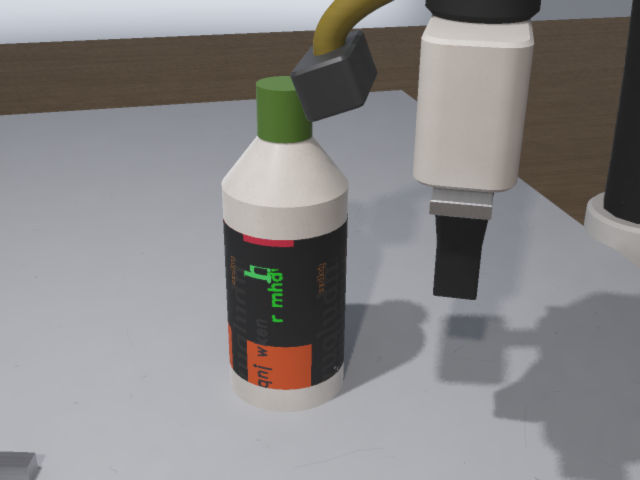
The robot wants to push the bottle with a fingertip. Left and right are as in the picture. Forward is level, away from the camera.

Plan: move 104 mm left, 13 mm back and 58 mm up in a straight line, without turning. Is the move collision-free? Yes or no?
Yes
